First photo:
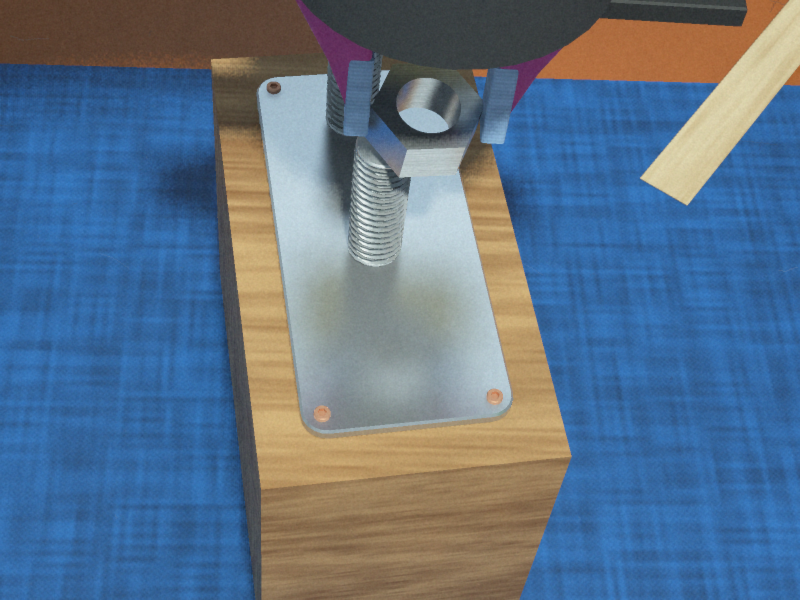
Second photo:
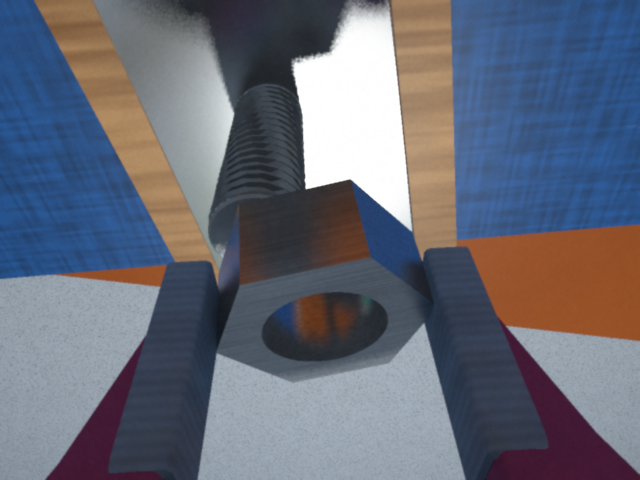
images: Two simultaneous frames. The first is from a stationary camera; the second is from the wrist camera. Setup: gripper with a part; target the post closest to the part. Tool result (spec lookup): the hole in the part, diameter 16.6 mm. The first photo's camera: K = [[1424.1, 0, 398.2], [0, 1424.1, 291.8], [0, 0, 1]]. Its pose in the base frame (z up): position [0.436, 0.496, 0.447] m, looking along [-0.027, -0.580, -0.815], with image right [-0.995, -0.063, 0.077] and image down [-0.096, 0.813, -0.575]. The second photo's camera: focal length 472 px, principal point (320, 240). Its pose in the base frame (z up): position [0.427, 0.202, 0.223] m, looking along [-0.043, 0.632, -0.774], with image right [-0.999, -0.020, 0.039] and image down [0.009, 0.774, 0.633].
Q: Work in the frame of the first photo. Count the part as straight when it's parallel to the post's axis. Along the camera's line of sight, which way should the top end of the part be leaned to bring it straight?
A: Away from the camera
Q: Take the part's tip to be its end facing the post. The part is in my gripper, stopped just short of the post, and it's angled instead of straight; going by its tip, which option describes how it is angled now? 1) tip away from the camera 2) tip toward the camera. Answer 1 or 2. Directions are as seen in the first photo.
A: 1
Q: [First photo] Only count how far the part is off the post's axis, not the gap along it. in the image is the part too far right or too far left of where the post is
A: too far right
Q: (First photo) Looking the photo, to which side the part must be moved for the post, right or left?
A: Left
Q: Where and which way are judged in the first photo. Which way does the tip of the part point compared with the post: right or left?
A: Left
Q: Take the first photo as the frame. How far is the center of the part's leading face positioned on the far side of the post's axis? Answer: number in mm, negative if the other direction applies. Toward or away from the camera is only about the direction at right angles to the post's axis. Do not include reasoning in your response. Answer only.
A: 0.9
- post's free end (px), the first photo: (385, 144)
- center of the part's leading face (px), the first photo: (419, 134)
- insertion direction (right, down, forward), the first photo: [-0.08, 0.57, 0.81]
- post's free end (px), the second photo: (257, 236)
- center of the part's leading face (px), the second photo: (313, 251)
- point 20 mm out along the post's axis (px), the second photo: (246, 337)
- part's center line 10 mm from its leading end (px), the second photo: (322, 307)
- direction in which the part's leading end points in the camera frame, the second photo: [-0.12, -0.73, 0.67]
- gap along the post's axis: 4.6 mm
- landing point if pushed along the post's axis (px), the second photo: (312, 232)
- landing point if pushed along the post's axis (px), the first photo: (418, 145)
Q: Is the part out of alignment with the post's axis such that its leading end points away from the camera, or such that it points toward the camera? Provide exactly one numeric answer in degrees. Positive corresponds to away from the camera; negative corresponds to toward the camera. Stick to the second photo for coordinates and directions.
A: -8
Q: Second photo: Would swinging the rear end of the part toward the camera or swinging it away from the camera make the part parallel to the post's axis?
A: toward
